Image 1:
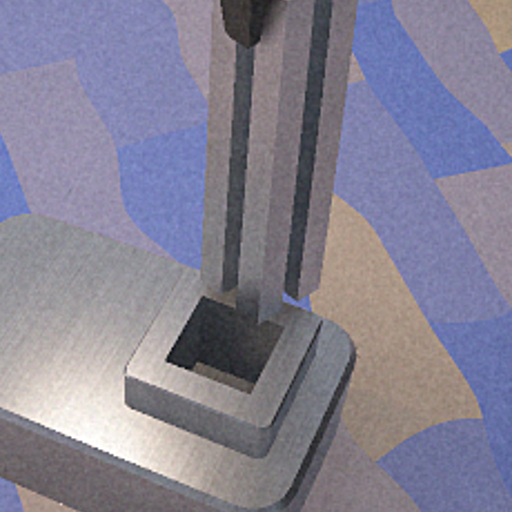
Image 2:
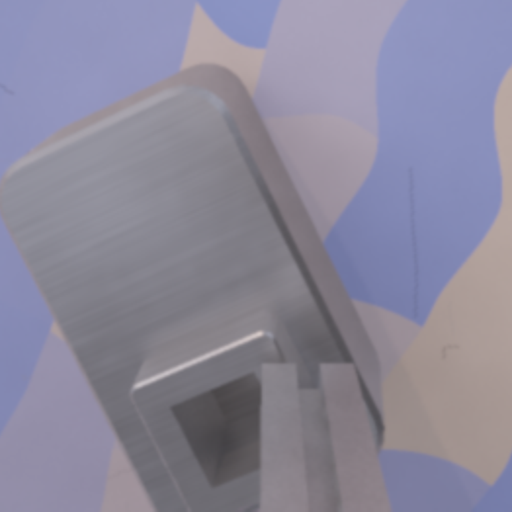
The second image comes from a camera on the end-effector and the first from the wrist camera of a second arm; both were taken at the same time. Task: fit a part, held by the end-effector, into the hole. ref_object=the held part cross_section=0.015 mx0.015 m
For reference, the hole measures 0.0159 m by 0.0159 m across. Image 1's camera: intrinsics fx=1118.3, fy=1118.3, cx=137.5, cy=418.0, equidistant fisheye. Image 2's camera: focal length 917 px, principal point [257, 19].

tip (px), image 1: [259, 283]
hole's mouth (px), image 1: [225, 343]
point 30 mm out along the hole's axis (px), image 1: [237, 225]
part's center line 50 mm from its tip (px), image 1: [282, 36]
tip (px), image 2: [307, 409]
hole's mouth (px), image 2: [232, 430]
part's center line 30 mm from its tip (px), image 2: [318, 506]
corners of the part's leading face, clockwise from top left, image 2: [261, 363], [353, 363], [353, 455], [262, 454]
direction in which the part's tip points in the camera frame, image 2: [0.01, 0.00, 1.00]
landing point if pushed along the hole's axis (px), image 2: [308, 403]
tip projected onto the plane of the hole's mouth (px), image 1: [258, 289]
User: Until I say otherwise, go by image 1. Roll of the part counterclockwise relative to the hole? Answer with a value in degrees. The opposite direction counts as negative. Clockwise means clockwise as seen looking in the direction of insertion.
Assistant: -26
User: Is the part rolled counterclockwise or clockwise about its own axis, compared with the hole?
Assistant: clockwise
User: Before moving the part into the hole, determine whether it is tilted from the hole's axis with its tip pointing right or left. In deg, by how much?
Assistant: right, 1°
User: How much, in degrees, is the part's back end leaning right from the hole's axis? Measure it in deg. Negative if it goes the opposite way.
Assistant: -1
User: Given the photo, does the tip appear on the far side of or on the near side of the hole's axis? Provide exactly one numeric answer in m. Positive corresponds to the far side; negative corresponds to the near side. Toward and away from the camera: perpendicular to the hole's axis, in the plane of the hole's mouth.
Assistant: 0.0129
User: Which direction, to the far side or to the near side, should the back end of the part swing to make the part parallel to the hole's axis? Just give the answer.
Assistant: near side
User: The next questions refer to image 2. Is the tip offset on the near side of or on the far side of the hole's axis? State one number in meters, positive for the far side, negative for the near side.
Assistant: -0.0072
